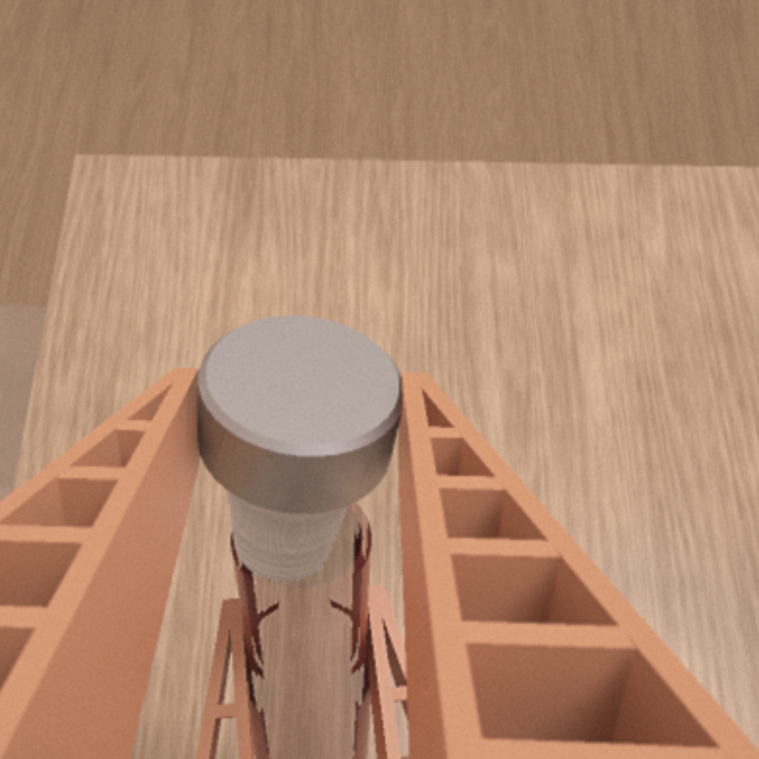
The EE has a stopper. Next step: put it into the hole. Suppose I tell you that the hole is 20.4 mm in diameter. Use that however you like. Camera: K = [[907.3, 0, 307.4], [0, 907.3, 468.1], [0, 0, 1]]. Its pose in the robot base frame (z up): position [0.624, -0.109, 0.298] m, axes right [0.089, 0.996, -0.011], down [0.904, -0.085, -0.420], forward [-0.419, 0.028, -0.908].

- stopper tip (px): (282, 542)
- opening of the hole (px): (301, 535)
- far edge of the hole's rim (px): (297, 487)
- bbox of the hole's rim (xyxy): [240, 487, 362, 588]
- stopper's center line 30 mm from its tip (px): (299, 407)
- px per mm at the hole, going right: 6.0
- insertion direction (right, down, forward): [0.02, 0.63, 0.78]
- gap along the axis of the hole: 2.1 mm
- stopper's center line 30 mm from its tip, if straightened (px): (272, 418)
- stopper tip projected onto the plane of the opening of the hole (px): (282, 549)
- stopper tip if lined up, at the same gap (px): (300, 528)

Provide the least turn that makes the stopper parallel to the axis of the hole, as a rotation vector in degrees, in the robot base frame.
[7, 4, 2]

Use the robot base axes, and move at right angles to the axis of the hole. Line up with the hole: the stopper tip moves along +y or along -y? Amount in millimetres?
+y, 3.2 mm

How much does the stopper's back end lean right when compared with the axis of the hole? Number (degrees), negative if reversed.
+7

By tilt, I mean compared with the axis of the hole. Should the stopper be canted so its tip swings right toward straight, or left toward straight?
Right

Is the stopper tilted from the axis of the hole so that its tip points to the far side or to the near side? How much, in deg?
near side, 4°

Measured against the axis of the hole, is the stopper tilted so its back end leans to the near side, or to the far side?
far side

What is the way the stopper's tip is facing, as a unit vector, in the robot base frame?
[0.30, -0.14, -0.94]

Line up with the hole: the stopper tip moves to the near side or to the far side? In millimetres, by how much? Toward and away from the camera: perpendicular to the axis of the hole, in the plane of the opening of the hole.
far side, 2.5 mm

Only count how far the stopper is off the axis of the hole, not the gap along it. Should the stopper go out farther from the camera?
Yes
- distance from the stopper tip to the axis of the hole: 4.0 mm
